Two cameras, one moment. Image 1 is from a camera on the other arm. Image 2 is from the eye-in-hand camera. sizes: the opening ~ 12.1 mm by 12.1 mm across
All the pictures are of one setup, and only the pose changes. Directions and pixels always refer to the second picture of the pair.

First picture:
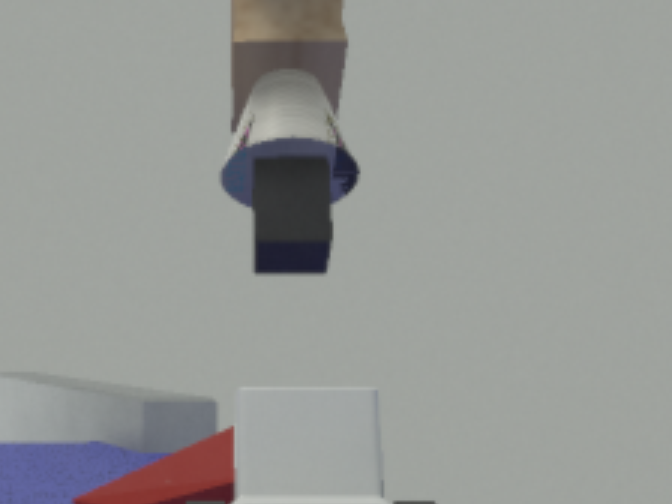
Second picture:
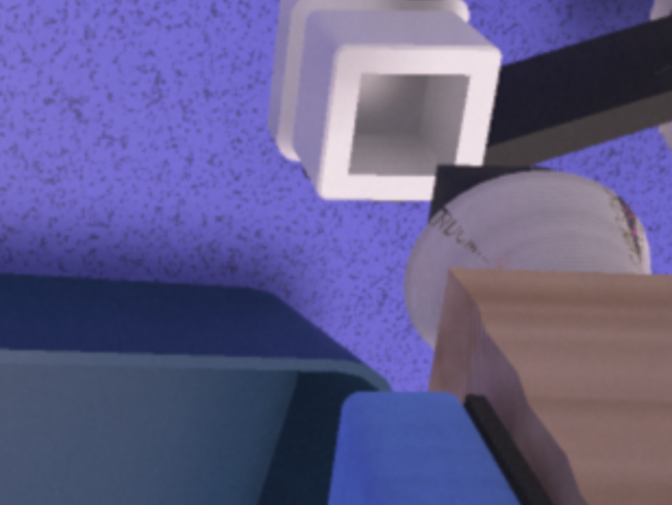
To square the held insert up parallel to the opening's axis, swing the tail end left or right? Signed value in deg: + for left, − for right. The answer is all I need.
-3

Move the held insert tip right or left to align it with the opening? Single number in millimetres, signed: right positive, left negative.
-1.2

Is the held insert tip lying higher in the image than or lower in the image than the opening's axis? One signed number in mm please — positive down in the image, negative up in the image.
1.0

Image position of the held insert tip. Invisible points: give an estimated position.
(482, 214)

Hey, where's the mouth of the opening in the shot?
(408, 125)

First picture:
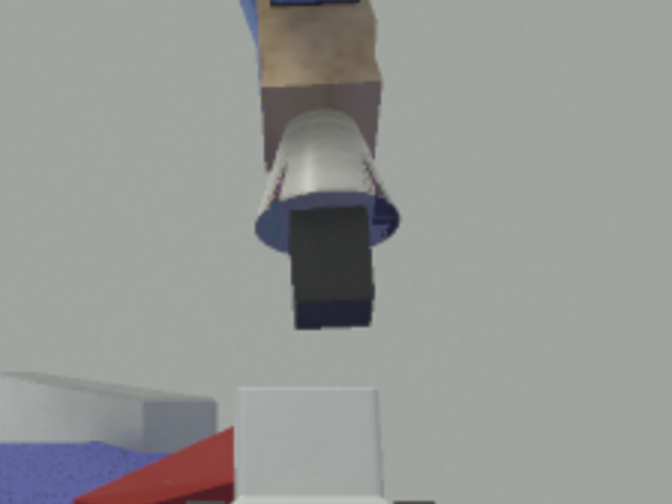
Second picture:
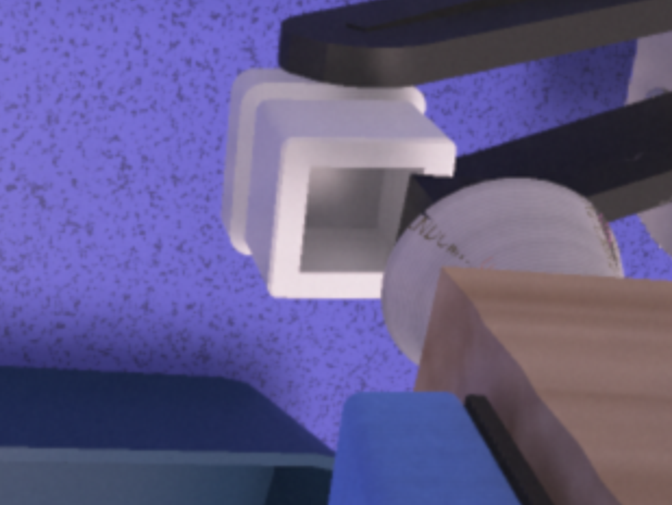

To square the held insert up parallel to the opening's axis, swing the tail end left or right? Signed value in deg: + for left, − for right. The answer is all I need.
0

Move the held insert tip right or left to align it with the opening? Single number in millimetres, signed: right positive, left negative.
-5.5

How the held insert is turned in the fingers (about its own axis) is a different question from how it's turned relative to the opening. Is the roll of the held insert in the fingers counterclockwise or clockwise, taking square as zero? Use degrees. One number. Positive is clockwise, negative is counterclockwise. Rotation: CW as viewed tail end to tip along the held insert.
3

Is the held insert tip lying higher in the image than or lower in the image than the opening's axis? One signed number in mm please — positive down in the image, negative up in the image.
-4.0

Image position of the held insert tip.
(451, 225)

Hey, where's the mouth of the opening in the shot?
(360, 221)
